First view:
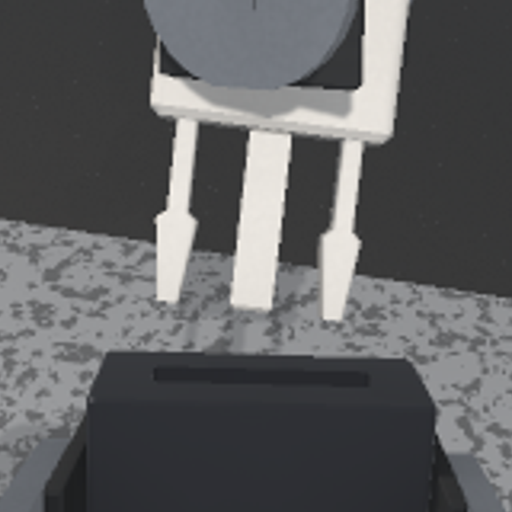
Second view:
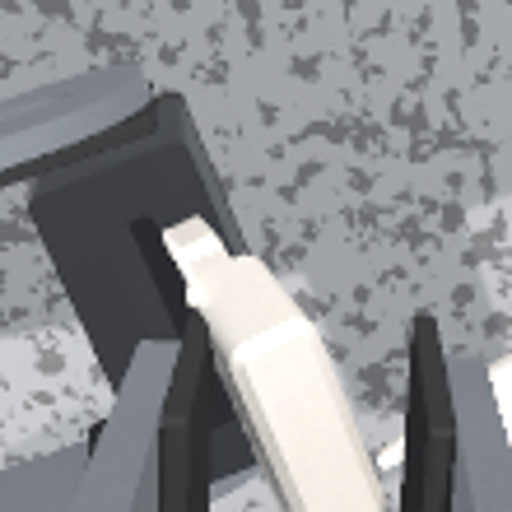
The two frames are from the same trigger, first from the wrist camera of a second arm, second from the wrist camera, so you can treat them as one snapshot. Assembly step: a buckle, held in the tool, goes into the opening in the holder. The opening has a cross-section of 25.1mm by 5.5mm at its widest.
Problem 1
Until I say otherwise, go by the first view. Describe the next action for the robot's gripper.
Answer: Swing the buckle's tail end 4 degrees to the left and 10 degrees toward the viewer, pivoting on its tip. Move the buckle 2 mm to the right and 6 mm toward the viewer. Then slide it straight in.
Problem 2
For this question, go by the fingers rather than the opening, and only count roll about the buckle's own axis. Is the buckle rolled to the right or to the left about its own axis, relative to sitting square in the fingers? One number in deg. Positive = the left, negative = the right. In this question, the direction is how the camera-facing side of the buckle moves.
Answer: -24
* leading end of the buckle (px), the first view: [249, 309]
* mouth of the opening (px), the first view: [262, 376]
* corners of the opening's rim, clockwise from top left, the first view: [153, 366], [369, 372], [375, 387], [149, 381]
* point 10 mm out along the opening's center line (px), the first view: [266, 291]
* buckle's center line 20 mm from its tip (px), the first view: [269, 139]
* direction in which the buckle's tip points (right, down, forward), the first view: [-0.12, 0.99, 0.07]
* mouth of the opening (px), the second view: [174, 326]
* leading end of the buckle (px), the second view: [219, 314]
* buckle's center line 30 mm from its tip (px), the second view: [301, 438]
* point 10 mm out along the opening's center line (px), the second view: [175, 362]
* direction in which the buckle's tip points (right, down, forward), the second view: [-0.32, -0.24, 0.92]
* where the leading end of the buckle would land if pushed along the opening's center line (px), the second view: [217, 293]
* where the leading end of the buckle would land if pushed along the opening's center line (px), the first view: [247, 361]
